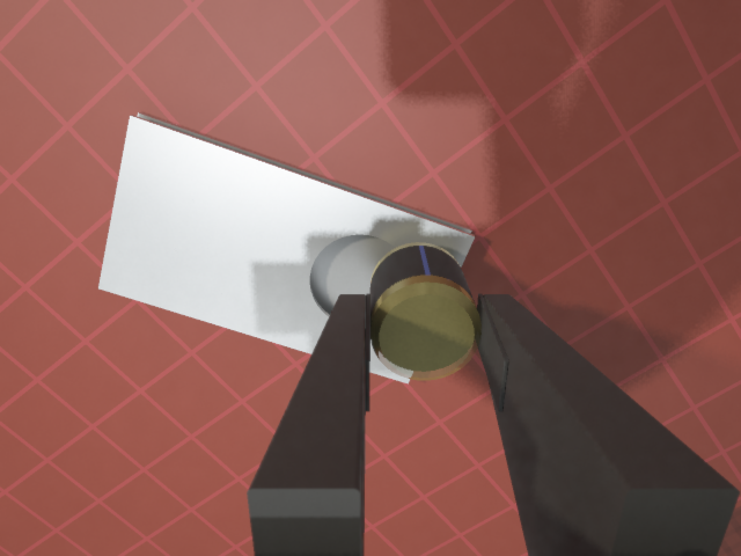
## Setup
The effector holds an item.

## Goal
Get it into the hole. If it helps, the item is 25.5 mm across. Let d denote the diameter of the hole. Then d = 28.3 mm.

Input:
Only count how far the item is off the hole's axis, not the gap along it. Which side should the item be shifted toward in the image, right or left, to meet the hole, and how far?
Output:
Left, 15.6 mm
